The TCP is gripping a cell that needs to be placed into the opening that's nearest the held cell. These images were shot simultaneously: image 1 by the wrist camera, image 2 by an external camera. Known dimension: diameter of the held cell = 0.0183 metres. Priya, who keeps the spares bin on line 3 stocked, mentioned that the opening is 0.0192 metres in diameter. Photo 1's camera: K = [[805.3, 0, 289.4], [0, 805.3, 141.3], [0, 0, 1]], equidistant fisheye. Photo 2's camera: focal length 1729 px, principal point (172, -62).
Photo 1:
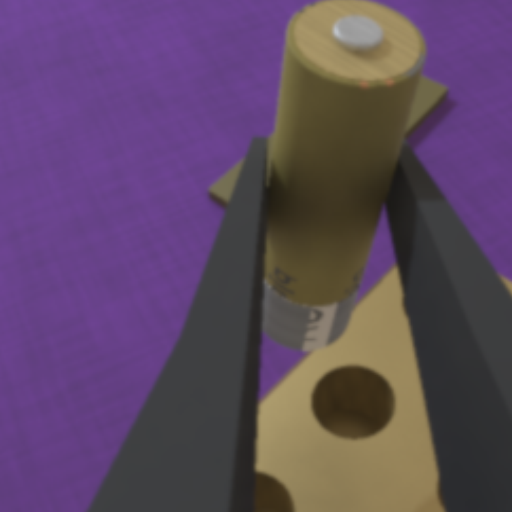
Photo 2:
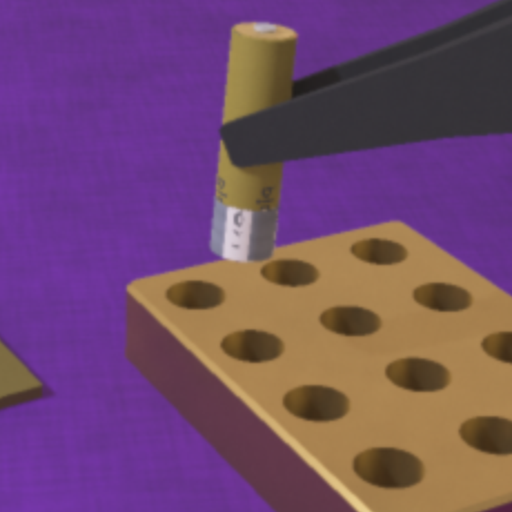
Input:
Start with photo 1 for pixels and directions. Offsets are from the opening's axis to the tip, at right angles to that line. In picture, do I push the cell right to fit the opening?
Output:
Yes
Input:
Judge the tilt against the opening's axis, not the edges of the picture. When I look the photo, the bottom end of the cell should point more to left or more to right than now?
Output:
right
